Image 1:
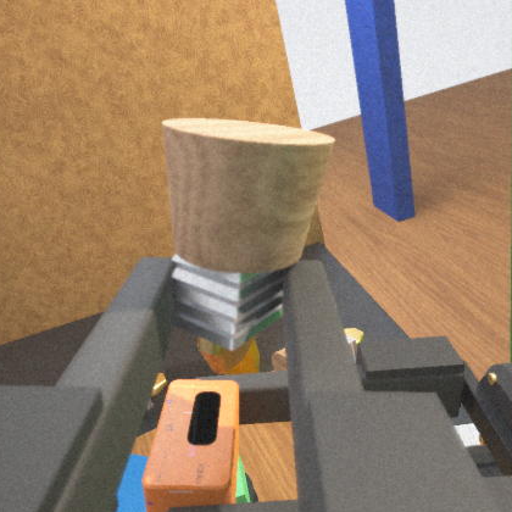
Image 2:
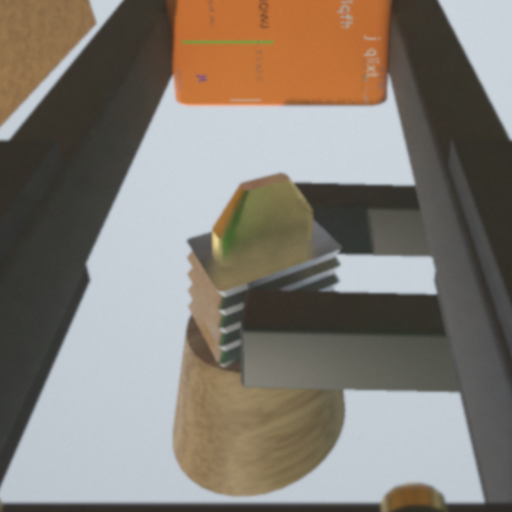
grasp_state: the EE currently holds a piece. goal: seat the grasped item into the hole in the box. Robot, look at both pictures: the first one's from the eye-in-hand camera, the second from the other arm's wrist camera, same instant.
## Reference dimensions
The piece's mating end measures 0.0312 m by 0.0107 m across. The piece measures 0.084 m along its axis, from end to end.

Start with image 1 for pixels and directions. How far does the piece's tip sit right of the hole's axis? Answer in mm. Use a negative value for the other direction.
9.6
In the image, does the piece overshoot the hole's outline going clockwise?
Yes.
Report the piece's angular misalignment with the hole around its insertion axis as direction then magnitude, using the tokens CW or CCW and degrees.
CW 31.4
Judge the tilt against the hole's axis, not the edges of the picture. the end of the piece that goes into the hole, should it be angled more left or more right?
right
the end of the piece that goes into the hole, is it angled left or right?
left
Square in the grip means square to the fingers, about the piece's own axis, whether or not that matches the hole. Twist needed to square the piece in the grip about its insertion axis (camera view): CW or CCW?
CCW
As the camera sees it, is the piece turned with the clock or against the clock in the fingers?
with
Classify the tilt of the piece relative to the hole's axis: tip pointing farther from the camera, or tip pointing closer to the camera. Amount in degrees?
1.3° closer
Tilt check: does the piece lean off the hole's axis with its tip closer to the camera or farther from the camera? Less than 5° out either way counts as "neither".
neither
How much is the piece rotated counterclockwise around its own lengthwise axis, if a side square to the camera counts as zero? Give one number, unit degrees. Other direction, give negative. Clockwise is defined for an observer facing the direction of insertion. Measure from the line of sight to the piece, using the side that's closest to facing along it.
-31.9
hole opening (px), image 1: [205, 416]
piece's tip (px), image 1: [228, 363]
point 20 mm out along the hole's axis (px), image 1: [203, 375]
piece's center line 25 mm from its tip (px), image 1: [234, 304]
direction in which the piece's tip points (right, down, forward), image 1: [-0.11, 0.90, 0.41]
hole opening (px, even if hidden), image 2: [265, 87]
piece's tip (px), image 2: [264, 181]
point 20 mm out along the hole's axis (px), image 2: [267, 147]
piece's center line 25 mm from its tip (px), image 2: [263, 256]
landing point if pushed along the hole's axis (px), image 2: [262, 102]
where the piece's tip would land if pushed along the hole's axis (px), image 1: [229, 416]
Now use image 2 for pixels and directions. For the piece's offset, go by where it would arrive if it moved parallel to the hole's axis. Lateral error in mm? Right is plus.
-1.2 mm
